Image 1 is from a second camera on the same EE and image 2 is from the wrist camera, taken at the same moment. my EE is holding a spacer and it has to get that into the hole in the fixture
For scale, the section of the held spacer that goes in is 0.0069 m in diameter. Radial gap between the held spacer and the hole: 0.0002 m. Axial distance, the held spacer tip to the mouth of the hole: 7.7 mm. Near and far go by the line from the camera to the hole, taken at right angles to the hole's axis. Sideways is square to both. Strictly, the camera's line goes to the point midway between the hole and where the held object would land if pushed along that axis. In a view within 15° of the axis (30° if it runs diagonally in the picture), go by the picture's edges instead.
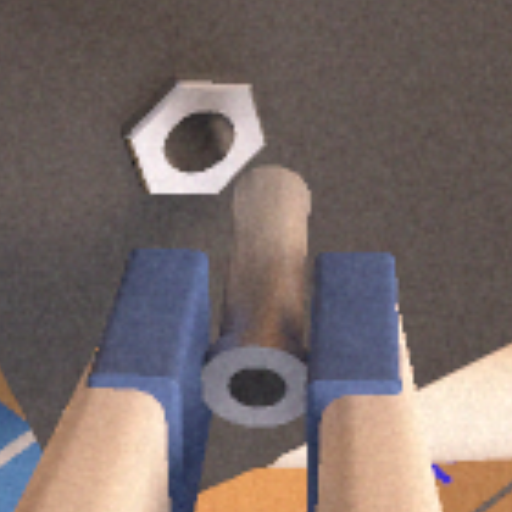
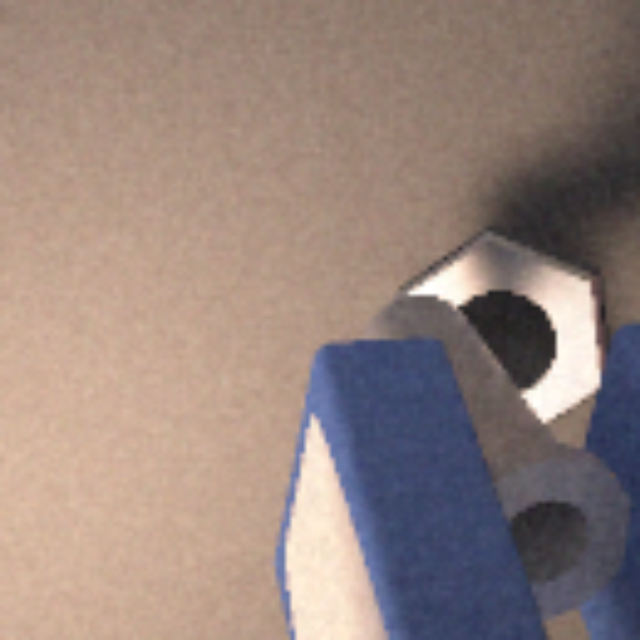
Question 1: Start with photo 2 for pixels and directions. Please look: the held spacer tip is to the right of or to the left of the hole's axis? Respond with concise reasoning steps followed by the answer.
Tip at x=414, y=347, hole at x=499, y=344
Gap along the axis ≈ 7.7 mm
Pushed straight in, it lands at x=438, y=306
Its miss has a component of 71.8 px left
Scale that way ≈ 15.62 px/mm
Offset = 71.8 / 15.62 = 4.6 mm
Answer: Left
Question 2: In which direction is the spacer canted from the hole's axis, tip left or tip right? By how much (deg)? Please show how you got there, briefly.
Tip at x=414, y=347
20 mm back along its center line: x=508, y=490
If it were straight, that would be at x=336, y=474
The difference has a component of 158.7 px right
At about 19.09 px/mm, that's 158.7 / 19.09 = 8.3 mm
Its rear end leans asin(8.3 / 20) = 25° that way, so its tip points left
Answer: Left, 25°
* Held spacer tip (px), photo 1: x=271, y=195
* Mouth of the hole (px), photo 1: x=199, y=142
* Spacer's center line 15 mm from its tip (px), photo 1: x=263, y=299
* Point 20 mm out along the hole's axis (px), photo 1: x=283, y=269
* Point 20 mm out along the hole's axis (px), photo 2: x=439, y=465
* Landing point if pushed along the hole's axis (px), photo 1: x=240, y=149
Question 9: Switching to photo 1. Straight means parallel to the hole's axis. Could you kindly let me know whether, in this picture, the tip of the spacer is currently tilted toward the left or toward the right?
The tip is tilted toward the right.
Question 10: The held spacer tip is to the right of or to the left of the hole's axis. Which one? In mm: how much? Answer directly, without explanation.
Right, 2.9 mm
